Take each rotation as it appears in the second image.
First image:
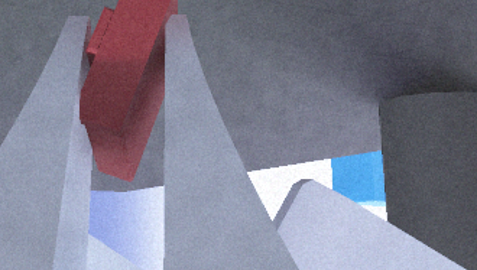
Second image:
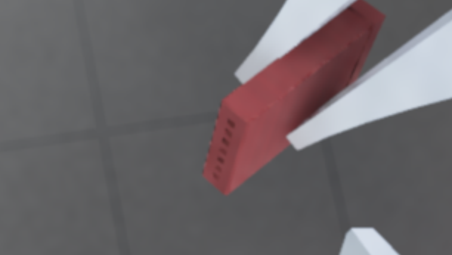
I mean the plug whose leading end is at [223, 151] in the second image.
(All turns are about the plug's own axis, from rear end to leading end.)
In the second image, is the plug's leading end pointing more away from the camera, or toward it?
toward
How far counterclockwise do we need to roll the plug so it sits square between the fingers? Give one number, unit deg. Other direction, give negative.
-20
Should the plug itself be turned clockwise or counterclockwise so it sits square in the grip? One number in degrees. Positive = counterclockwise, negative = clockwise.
-20
